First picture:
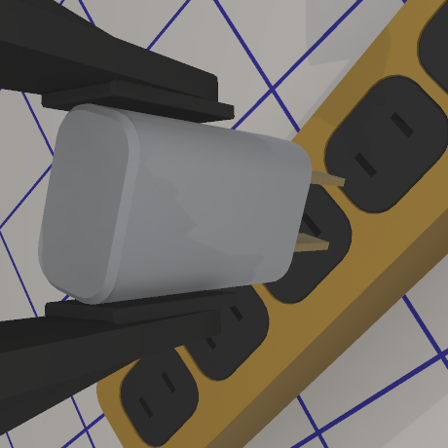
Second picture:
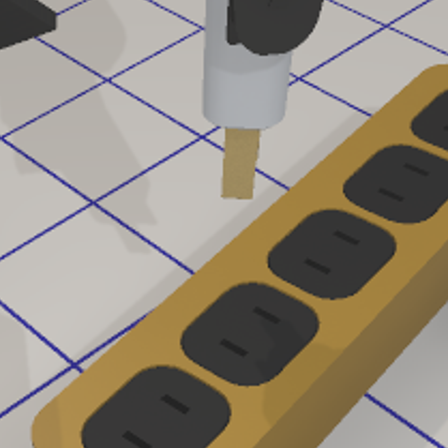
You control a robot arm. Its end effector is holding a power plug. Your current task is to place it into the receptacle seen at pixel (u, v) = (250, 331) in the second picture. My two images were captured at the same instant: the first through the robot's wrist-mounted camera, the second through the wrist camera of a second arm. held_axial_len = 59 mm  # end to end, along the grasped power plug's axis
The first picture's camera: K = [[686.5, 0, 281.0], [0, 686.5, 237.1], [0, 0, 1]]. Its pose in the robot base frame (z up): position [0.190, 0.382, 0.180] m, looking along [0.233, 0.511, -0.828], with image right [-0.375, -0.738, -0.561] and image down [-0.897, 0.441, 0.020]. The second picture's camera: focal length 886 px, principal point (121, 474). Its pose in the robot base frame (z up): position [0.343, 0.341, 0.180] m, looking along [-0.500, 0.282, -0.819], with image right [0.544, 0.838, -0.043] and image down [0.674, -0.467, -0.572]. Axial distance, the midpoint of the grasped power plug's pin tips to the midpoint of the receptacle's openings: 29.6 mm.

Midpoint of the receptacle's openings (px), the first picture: (383, 145)
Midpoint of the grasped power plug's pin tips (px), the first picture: (323, 210)
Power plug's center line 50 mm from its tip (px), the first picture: (136, 205)
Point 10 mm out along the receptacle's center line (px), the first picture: (363, 141)
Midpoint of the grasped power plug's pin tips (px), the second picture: (239, 178)
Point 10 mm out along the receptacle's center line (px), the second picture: (253, 298)
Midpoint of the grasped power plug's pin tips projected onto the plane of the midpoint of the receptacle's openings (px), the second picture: (231, 284)
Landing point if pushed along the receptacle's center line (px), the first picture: (388, 212)

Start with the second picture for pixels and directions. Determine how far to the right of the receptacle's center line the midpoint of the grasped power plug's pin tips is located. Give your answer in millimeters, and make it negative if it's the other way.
-5.2

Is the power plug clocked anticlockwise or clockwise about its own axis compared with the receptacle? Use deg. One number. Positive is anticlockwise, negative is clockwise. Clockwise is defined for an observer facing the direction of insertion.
31

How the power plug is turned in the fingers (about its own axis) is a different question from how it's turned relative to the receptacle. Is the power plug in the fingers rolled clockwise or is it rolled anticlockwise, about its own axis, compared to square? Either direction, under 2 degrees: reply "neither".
Clockwise

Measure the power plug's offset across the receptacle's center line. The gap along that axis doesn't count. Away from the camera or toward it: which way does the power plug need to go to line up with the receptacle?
toward

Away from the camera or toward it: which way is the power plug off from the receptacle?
away
